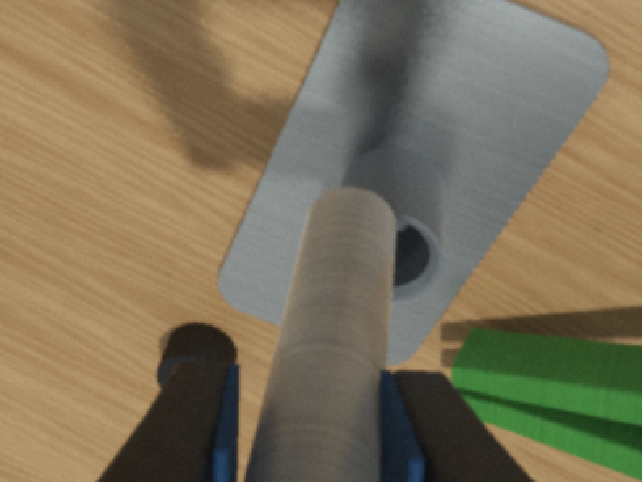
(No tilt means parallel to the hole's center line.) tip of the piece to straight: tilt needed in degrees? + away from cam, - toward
-4°

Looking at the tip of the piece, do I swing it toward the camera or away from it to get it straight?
Toward

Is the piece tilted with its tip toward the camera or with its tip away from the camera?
It's tilted 4° with its tip away from the camera.

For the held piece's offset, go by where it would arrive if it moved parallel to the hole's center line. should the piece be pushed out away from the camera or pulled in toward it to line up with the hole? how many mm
pushed out away from the camera, 15.1 mm

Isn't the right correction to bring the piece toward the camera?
No

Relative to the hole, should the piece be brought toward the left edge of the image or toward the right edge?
It should be brought toward the right edge.
